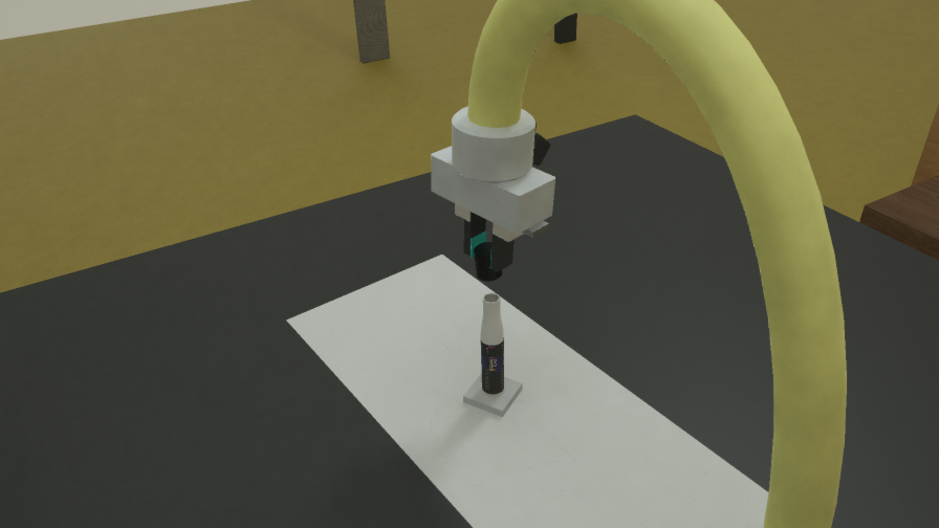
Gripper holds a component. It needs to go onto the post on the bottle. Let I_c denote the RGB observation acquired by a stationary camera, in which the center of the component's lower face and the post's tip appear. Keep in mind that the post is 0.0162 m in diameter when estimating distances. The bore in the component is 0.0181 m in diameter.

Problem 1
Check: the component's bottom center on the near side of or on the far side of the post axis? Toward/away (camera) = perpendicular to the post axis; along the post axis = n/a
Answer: Far side

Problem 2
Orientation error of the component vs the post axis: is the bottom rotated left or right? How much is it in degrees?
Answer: 4° right
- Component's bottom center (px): [489, 273]
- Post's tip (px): [491, 297]
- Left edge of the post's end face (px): [482, 297]
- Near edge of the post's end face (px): [491, 303]
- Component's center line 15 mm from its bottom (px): [487, 260]
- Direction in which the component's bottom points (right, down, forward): [0.11, 0.83, 0.55]
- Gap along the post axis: 24.0 mm
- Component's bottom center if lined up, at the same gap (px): [491, 276]
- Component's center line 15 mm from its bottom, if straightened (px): [489, 260]
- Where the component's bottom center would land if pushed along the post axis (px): [489, 295]
